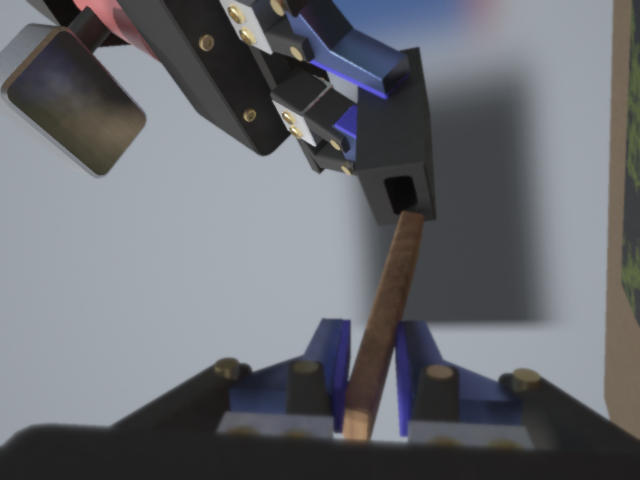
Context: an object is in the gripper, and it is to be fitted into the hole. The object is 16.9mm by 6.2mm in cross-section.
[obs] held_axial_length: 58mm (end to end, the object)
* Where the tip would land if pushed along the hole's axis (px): (410, 222)
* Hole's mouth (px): (402, 196)
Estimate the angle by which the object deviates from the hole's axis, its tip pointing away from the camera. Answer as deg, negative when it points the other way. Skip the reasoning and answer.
15
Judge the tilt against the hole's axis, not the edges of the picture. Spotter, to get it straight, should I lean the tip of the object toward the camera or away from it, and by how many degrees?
Toward the camera, 15°
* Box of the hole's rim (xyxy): [382, 174, 421, 215]
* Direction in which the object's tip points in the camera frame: [0.31, -0.71, 0.63]
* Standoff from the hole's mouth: 3.4 mm
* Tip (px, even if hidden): (410, 232)
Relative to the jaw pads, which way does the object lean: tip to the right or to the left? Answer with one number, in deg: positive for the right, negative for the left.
13
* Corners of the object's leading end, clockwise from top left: (404, 210), (422, 214), (417, 253), (400, 249)
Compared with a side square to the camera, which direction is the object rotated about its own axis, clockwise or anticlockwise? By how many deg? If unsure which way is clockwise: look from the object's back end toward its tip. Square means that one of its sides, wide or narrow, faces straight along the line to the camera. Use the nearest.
Anticlockwise, 6°
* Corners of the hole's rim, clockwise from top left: (382, 178), (411, 174), (421, 212), (394, 215)
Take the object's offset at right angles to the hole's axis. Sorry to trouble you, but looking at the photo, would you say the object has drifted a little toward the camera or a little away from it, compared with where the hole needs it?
away
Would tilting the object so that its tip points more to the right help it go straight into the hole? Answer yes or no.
no
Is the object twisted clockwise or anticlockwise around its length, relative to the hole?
Clockwise
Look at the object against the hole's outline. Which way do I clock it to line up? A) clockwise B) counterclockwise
B
